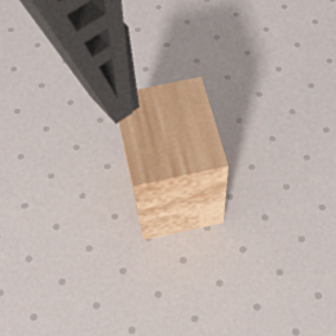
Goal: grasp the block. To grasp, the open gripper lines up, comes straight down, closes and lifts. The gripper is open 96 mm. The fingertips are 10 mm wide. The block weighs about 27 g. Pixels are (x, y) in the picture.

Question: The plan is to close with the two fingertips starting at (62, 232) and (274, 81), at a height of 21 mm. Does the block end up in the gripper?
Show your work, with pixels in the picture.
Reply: Way in: clear.
The fingers overlap it by 21 mm from their tips.
Width at the pads: 36 mm
Once gripped, the pads press on it about 10° from head-on.
Weight: about 27 g
Center of mass: (171, 162), 3 mm horizontally from the middle of where it's gripped
The pads can hold that.
Answer: Yes
